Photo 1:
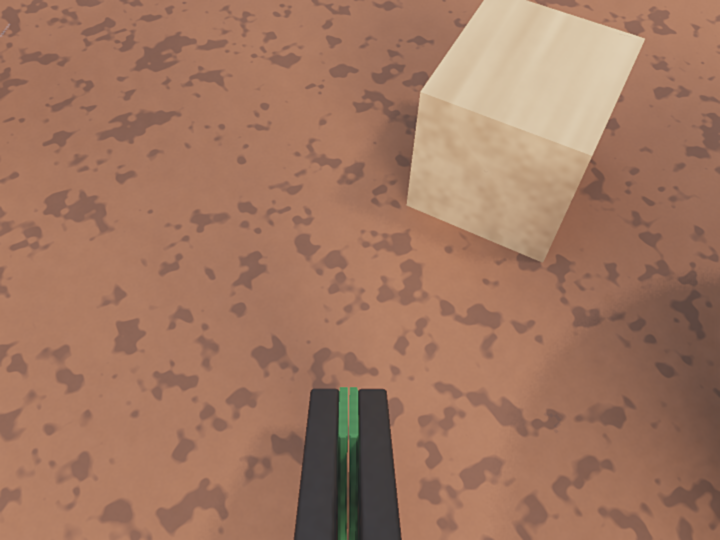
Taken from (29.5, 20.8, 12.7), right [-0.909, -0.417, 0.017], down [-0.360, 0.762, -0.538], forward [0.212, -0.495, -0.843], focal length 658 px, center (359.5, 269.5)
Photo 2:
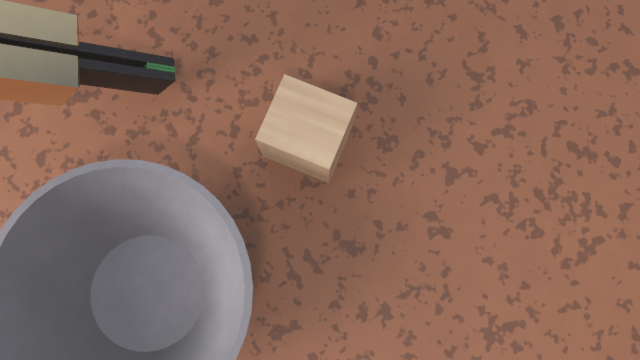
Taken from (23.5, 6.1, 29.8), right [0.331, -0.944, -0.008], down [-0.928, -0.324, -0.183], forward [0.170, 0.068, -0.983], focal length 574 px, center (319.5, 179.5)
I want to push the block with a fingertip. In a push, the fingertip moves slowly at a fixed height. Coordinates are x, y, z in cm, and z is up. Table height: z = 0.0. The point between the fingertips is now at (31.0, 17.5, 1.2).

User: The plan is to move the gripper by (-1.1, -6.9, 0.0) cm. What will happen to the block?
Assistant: It slides, and turns counterclockwise by about 20° (seen from above).
